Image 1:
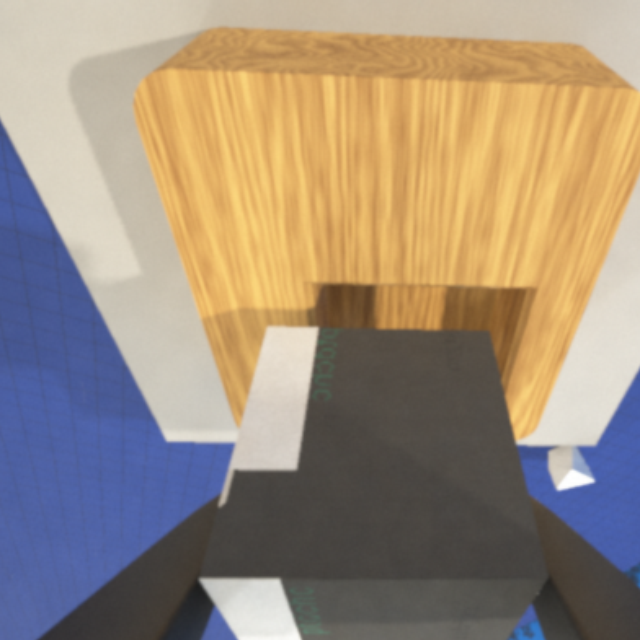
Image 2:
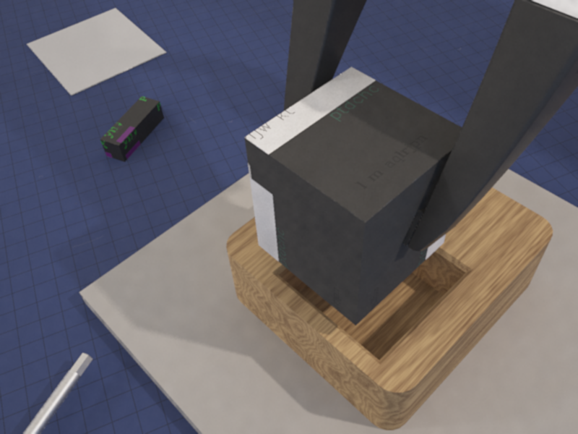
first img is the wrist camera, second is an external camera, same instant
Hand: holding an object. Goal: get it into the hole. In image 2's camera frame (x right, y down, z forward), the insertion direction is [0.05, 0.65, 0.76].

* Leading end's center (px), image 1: (378, 401)
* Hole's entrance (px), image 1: (414, 367)
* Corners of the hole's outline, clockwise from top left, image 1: (311, 287), (529, 292), (490, 427), (326, 425)
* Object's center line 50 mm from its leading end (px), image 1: (376, 563)
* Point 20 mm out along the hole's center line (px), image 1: (416, 416)
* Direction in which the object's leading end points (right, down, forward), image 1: [-0.02, -0.71, 0.70]
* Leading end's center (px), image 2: (350, 244)
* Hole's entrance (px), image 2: (371, 271)
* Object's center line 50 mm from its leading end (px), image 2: (355, 164)
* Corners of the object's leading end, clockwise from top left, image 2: (258, 245), (346, 177), (443, 243), (355, 326)
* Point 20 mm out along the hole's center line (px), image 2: (374, 244)
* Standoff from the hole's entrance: 12.3 mm
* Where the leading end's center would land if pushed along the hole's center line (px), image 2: (349, 260)
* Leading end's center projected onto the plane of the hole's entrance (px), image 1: (379, 372)
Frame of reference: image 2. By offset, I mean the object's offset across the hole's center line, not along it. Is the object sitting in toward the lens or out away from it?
out
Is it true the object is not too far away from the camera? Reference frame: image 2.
No
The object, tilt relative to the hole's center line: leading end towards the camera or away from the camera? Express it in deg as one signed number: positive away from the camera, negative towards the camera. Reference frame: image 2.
-0.2
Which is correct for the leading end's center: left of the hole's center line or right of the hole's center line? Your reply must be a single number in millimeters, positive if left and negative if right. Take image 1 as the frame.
11.3
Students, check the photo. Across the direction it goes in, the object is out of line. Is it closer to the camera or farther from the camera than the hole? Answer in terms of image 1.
Farther
